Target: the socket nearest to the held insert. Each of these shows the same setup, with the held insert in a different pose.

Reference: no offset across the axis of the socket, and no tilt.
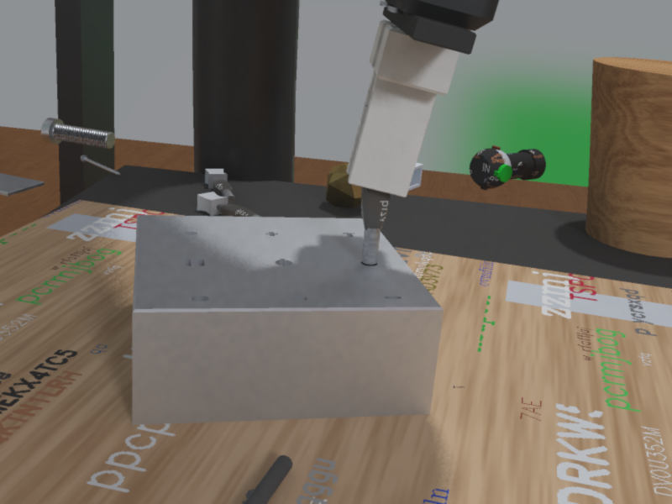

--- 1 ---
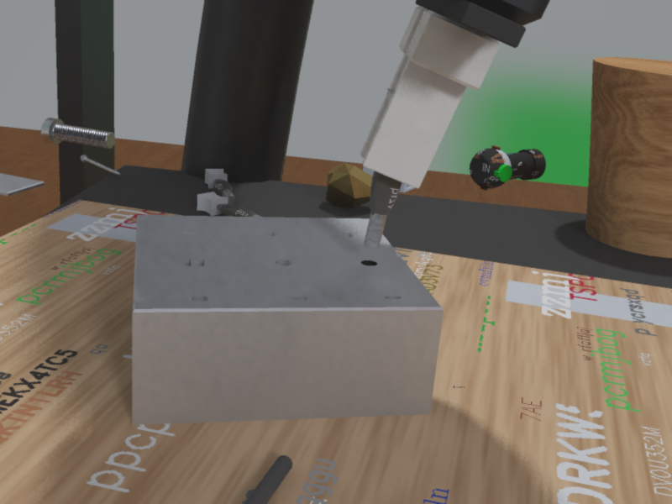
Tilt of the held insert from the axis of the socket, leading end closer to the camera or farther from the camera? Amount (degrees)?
Farther, 5°

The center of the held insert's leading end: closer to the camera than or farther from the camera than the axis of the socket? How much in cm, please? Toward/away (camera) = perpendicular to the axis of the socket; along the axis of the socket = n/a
Closer, 0.14 cm

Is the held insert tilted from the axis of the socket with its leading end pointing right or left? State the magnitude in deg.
Left, 7°
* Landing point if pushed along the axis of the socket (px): (369, 264)
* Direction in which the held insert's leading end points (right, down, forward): [-0.20, 0.89, 0.41]

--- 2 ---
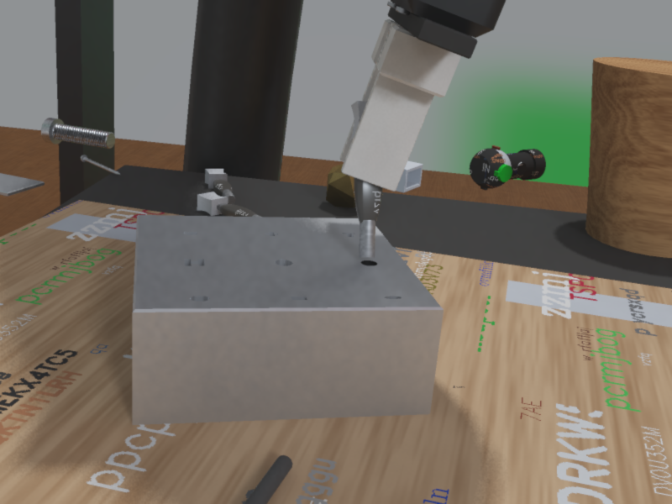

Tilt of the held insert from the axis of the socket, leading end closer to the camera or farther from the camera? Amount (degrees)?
Closer, 19°

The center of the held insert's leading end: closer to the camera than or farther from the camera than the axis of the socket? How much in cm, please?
Farther, 0.11 cm

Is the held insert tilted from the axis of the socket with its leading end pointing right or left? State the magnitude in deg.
Right, 4°
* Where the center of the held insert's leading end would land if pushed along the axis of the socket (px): (366, 261)
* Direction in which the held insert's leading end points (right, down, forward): [-0.02, 1.00, -0.01]

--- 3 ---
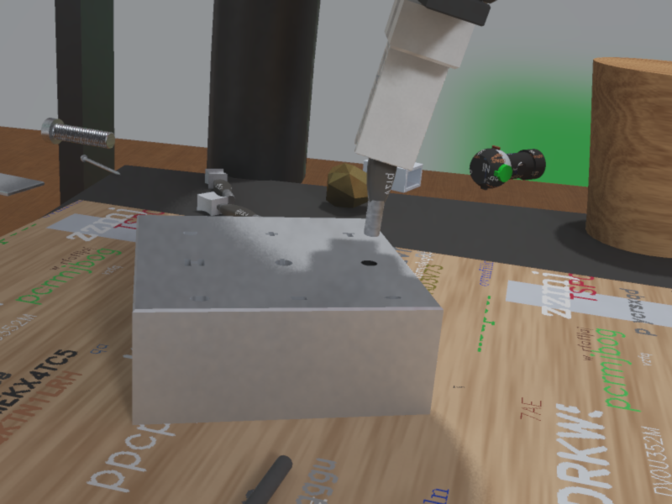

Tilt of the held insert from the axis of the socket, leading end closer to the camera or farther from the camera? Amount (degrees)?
Farther, 1°

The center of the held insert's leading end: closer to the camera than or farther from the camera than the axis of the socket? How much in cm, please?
Farther, 0.16 cm

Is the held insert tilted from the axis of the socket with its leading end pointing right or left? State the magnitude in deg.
Left, 3°
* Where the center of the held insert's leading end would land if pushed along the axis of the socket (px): (368, 261)
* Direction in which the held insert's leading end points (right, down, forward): [-0.13, 0.93, 0.34]

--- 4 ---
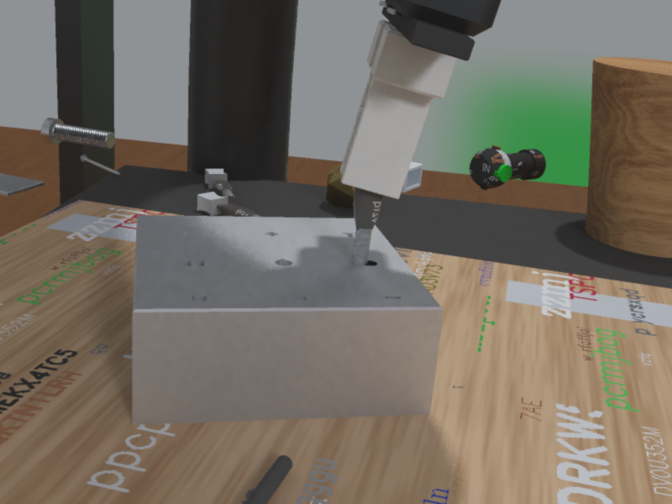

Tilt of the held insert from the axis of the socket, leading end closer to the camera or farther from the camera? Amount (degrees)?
Farther, 1°

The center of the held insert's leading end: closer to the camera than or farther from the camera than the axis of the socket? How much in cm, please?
Closer, 0.04 cm

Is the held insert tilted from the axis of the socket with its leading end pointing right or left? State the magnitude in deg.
Left, 2°
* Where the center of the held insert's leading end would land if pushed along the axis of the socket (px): (359, 262)
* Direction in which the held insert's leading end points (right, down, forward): [-0.12, 0.93, 0.34]

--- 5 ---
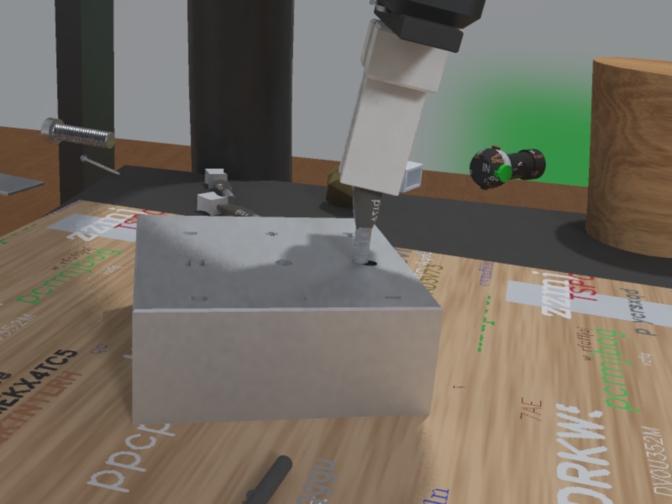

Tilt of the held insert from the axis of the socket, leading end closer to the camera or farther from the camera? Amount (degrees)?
0°

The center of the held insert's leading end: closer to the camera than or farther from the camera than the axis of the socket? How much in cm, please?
Closer, 0.04 cm

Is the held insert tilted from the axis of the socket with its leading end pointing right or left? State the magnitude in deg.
Left, 1°
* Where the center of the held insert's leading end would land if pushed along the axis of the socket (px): (359, 262)
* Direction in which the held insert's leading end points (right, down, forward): [-0.10, 0.94, 0.32]

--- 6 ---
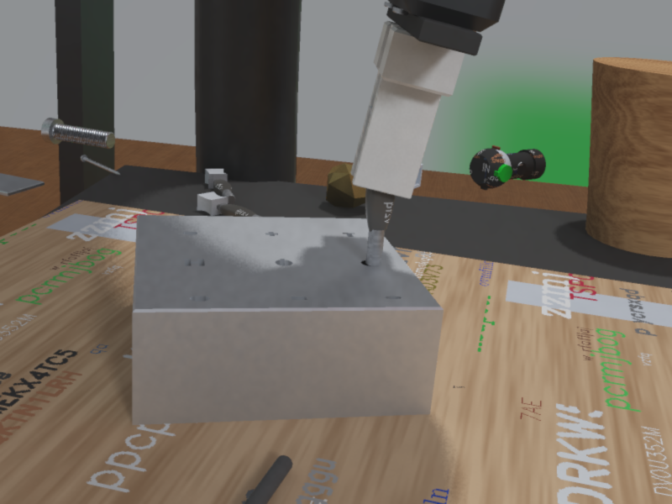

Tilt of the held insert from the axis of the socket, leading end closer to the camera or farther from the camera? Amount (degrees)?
0°

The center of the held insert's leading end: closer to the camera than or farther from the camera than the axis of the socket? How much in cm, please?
Closer, 0.09 cm

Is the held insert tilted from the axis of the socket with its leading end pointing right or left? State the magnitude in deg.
0°
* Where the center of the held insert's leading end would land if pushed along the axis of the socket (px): (373, 264)
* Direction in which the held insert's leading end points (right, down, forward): [-0.08, 0.94, 0.32]

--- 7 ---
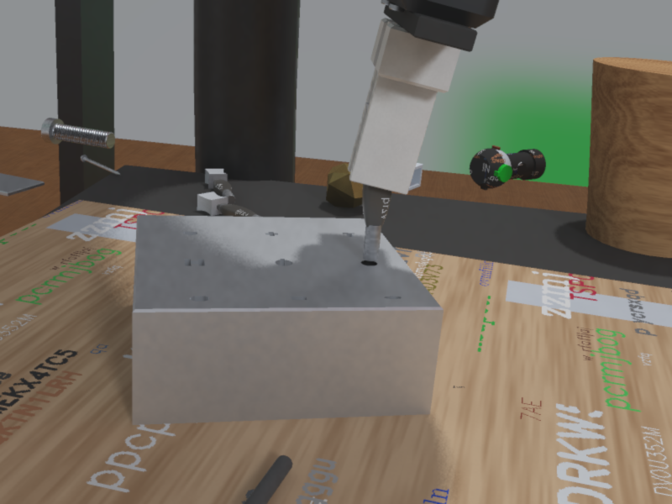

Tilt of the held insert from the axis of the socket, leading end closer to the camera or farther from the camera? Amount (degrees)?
0°

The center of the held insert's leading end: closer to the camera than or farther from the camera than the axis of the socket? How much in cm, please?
Farther, 0.19 cm

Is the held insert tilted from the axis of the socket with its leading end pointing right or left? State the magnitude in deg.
0°
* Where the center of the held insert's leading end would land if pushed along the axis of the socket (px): (370, 261)
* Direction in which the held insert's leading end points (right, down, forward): [-0.08, 0.94, 0.33]
